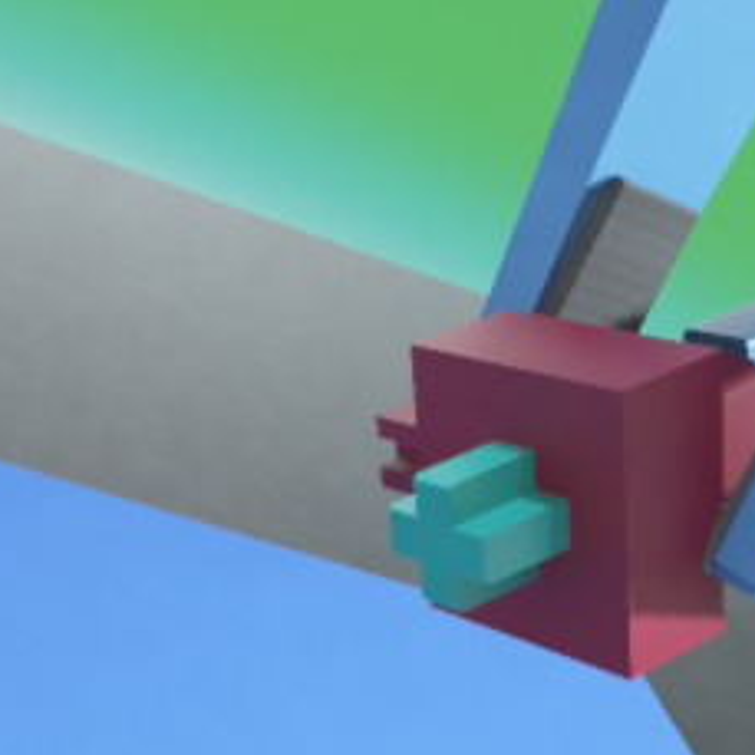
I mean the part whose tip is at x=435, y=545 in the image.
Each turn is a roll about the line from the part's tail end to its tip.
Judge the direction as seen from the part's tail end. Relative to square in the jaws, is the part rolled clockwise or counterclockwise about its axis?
clockwise
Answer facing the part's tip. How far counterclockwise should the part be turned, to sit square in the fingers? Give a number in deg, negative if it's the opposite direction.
-15.8
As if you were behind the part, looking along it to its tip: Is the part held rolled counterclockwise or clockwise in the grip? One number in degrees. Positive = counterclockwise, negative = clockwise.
-15.8
